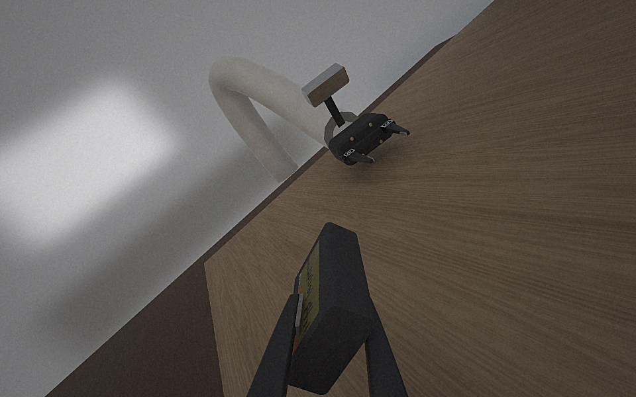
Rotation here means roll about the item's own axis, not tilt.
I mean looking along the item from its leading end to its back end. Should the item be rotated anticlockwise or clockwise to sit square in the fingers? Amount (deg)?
25.4 deg clockwise
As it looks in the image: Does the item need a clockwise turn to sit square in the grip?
No
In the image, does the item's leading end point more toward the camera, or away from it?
Away
